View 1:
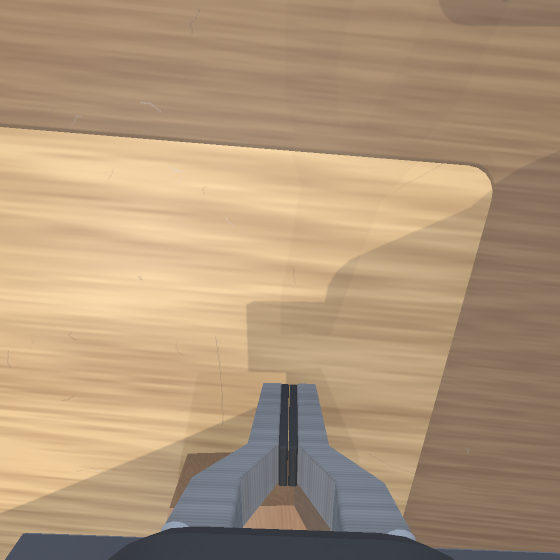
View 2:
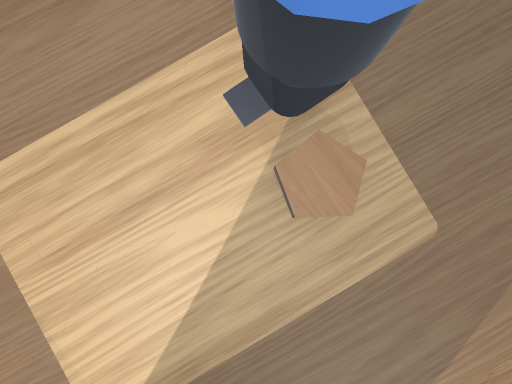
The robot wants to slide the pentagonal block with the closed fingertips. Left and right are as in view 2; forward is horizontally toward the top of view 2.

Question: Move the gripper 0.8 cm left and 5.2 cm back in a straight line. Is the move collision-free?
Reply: No.
